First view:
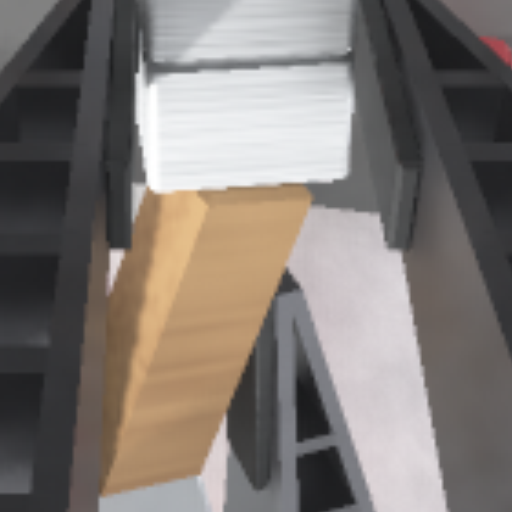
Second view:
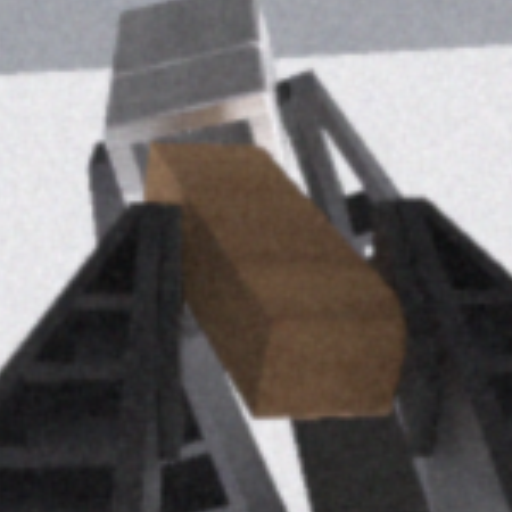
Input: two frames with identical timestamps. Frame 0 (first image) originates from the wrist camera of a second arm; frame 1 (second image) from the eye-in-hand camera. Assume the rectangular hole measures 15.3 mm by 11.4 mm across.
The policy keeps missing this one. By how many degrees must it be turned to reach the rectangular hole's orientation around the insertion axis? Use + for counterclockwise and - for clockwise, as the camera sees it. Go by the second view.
24°

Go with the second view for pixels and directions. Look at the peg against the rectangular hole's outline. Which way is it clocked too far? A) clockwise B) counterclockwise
A

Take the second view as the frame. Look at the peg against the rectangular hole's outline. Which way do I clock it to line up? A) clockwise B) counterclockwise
B

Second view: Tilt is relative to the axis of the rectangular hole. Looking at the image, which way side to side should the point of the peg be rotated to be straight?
Right

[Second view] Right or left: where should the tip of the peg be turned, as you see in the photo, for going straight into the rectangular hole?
right

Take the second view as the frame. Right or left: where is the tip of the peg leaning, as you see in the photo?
left

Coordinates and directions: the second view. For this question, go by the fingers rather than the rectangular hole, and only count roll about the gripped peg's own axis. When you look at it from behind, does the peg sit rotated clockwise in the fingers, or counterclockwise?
clockwise

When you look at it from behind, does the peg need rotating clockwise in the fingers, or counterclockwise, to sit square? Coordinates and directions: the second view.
counterclockwise

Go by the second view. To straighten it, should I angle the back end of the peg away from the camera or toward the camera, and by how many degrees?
Away from the camera, 5 degrees

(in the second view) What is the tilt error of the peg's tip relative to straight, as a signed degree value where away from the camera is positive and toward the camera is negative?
+5°

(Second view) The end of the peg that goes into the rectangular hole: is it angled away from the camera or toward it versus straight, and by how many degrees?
Away from the camera, 5°
